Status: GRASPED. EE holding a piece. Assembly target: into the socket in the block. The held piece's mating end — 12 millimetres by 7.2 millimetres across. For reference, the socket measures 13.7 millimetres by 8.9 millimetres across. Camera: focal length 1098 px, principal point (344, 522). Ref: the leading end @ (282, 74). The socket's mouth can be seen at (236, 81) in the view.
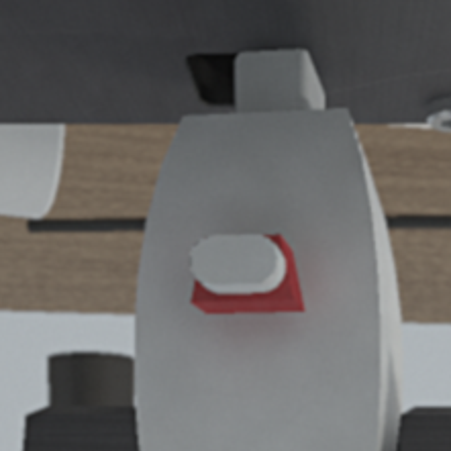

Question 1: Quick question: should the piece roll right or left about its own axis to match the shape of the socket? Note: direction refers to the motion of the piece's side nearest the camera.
Right
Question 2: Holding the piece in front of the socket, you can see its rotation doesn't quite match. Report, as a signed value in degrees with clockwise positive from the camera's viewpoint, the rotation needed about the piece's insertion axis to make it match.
+8 degrees
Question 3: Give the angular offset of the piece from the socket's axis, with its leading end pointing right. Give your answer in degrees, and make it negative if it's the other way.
0
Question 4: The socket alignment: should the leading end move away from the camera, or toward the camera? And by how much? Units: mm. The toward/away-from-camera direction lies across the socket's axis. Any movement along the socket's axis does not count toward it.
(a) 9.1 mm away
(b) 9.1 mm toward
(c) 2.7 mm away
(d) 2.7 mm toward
c
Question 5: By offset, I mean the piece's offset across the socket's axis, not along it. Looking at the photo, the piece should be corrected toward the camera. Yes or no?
No
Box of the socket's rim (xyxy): [183, 54, 282, 106]
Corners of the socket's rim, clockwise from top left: (183, 54), (274, 54), (282, 106), (201, 106)
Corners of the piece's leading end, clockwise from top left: (236, 52), (306, 48), (324, 94), (260, 97)
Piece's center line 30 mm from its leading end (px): (282, 371)
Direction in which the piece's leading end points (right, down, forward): [0.00, -1.00, -0.01]
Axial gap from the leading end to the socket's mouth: 0.1 mm
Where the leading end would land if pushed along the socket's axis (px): (282, 73)
